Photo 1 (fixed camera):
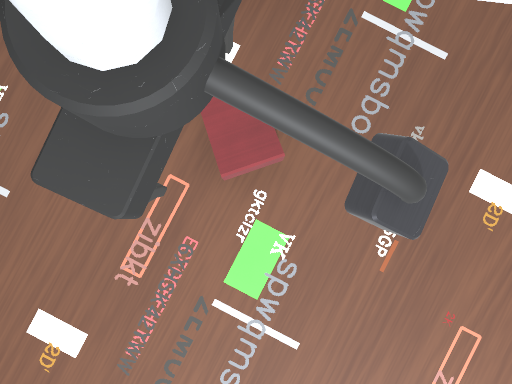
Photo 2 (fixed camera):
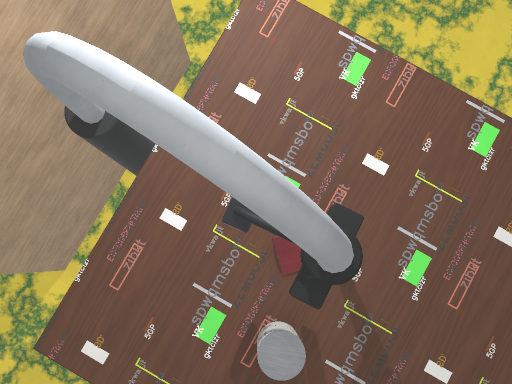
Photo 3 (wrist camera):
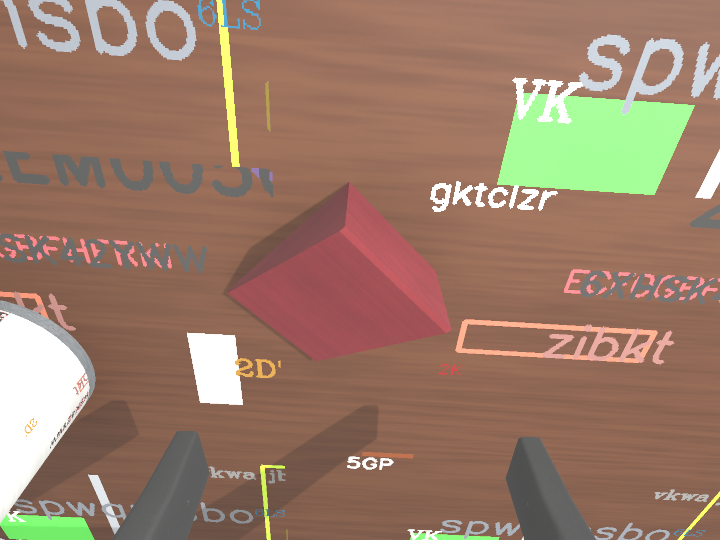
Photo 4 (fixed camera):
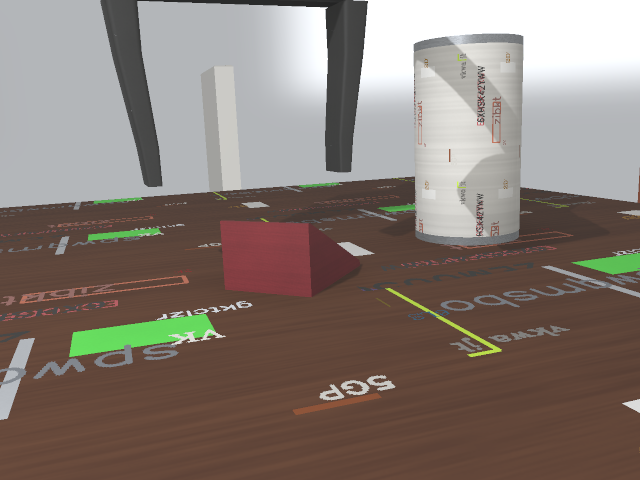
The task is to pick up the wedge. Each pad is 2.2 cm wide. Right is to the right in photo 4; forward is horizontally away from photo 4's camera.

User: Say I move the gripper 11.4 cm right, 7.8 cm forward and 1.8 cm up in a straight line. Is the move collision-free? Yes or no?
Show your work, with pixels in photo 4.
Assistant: Path of the gripper's tip: (251, 177) to (435, 132)
Height above the table: 4.9 cm to 6.7 cm
After 5.1 cm, a finger hits the can at (423, 40).
Answer: No
